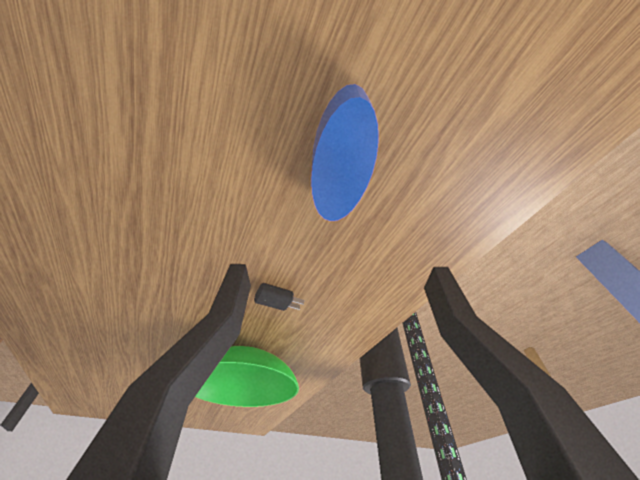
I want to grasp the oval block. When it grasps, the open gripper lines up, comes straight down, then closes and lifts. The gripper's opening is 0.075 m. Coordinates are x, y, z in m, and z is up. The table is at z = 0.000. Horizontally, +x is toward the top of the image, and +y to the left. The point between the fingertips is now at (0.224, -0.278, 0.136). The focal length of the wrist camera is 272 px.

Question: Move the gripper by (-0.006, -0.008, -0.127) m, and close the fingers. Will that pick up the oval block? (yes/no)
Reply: yes

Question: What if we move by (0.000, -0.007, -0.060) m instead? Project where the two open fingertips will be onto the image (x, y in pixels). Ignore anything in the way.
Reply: (281, 196) and (410, 198)

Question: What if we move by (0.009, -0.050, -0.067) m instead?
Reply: (355, 176) and (483, 178)

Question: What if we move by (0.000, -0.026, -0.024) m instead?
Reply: (311, 237) and (466, 239)

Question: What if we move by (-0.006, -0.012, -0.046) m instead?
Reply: (288, 218) and (422, 220)

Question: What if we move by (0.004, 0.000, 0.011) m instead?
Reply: (241, 290) and (438, 292)

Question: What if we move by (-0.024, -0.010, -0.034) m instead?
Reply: (284, 257) and (416, 259)

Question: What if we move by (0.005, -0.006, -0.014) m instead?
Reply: (266, 244) and (435, 247)

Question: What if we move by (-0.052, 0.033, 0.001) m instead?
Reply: (203, 339) and (341, 340)
